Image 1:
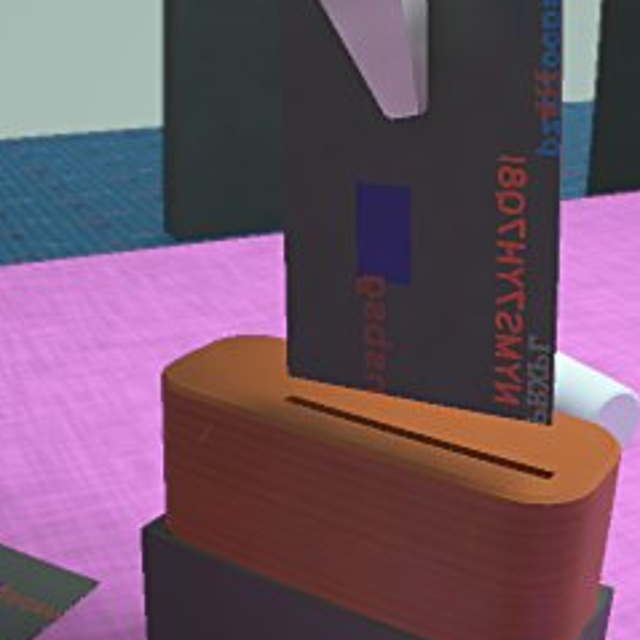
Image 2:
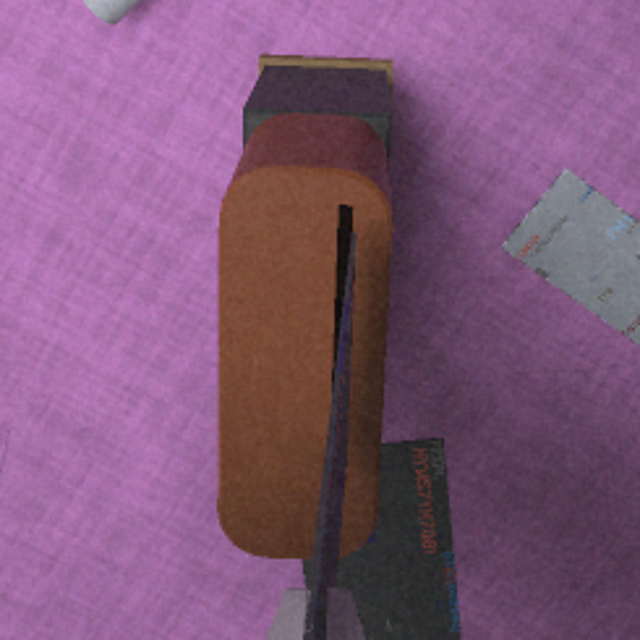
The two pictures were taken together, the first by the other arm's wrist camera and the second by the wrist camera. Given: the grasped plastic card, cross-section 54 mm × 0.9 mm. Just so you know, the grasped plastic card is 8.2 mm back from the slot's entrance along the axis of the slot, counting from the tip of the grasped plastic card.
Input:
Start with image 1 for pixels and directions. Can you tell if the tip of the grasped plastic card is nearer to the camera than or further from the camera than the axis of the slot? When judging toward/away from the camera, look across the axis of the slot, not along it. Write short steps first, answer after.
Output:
Image 1: leading end at x=412, y=399, slot at x=412, y=435
Image 2: leading end at x=349, y=350, slot at x=341, y=329
Let g be the gap along the axis, d the offset away from image 1's camera, and s the offset to the right in image 1
s ≈ -0.4 mm
In image 1 it looks 6.4 mm out along the axis: 0.89 g + 0.45 d = 6.4
In image 2 it looks 1.9 mm across the axis (right is positive): -0.89 d - 0.46 s = 1.9
Solving: g = 8.2 mm, d = -1.9 mm
So: Nearer

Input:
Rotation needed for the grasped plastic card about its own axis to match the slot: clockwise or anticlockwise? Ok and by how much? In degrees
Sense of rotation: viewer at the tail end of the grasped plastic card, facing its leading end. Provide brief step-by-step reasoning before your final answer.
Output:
Across its leading end, its midline runs from x=294, y=376 to x=544, y=424
Matched to the slot, that would run from x=294, y=376 to x=544, y=424
So it's rolled about 0°
So: 0°

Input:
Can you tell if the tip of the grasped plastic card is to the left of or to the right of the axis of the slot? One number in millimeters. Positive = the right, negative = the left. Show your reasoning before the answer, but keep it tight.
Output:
Leading end at x=412, y=399, slot at x=412, y=435
Gap along the axis ≈ 8.2 mm
Pushed straight in, it lands at x=409, y=440
Its miss has a component of 2.3 px to the left
Scale that way ≈ 5.45 px/mm
Offset = 2.3 / 5.45 = 0.4 mm
So: -0.4

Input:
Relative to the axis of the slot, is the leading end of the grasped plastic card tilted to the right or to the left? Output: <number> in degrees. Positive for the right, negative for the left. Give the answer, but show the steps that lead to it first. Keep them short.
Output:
Leading end at x=412, y=399
50 mm back along its center line: x=412, y=120
If it were straight, that would be at x=428, y=124
The difference has a component of 16.2 px to the left
At about 5.95 px/mm, that's 16.2 / 5.95 = 2.7 mm
Its tail end leans asin(2.7 / 50) = 3° that way, so its leading end points to the right
So: +3

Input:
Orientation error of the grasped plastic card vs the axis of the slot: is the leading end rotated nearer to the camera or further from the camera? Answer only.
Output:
Nearer

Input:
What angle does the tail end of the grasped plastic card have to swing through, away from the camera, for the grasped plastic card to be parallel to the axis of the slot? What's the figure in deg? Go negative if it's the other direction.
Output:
-5
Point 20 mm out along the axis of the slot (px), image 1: x=418, y=335
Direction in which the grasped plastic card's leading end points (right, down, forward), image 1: [0.02, 0.98, 0.19]
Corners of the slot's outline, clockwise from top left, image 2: x=338, y=204, x=353, y=205, x=343, y=445, x=329, y=444
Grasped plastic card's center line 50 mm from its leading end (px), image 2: x=325, y=590
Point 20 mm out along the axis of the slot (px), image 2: x=338, y=390
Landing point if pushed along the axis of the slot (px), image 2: x=350, y=327

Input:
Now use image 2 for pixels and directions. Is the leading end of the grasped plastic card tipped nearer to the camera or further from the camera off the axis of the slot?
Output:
Nearer

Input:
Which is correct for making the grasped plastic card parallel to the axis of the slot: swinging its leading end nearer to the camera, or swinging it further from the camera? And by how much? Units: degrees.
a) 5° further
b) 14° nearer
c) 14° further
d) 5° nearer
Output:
a
